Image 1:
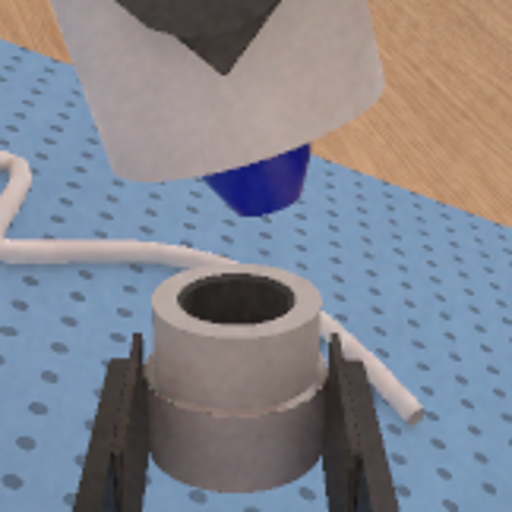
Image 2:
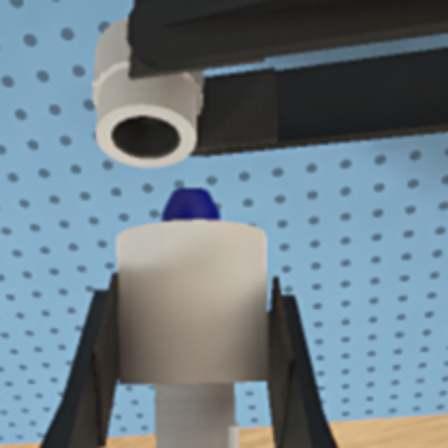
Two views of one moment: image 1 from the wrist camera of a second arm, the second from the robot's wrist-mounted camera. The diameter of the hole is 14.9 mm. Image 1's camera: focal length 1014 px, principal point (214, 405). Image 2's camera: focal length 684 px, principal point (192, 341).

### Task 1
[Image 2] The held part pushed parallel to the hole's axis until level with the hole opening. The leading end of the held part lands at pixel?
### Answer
(191, 122)
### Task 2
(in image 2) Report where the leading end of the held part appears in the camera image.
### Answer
(190, 192)
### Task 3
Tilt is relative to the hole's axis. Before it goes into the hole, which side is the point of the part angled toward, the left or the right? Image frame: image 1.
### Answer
It's angled toward the right.
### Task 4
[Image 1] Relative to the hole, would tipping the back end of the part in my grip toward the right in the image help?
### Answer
Yes
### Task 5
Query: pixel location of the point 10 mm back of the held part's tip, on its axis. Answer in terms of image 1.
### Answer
(244, 121)
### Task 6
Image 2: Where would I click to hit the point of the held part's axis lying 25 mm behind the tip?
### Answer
(192, 307)
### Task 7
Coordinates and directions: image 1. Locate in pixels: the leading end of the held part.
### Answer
(268, 202)
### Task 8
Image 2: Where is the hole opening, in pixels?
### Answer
(145, 138)
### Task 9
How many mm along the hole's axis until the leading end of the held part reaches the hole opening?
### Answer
18 mm
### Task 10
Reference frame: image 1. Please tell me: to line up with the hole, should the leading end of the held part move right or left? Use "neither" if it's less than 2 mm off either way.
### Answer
left
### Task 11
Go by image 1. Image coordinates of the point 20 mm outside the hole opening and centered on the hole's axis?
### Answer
(237, 157)
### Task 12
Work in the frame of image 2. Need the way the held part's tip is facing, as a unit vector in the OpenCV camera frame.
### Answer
[-0.02, -1.00, 0.06]
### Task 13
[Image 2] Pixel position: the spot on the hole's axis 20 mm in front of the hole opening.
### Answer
(142, 212)
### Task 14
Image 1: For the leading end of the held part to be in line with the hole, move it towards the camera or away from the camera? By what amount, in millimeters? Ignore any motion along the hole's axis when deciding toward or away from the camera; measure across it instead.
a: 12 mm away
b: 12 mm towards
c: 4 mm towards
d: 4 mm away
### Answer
a
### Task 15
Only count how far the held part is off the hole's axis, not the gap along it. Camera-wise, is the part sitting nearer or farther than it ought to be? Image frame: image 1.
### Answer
nearer
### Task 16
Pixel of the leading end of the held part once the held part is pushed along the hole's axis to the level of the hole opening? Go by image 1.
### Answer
(265, 338)
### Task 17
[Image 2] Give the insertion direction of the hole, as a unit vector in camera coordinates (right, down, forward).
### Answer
[0.02, -0.94, 0.35]
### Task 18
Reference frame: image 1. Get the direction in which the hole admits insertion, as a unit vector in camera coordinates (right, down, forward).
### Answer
[0.01, 0.85, 0.53]
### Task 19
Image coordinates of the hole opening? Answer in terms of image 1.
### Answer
(236, 298)
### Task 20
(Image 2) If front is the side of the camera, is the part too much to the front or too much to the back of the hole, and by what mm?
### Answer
Too much to the front, 7 mm.
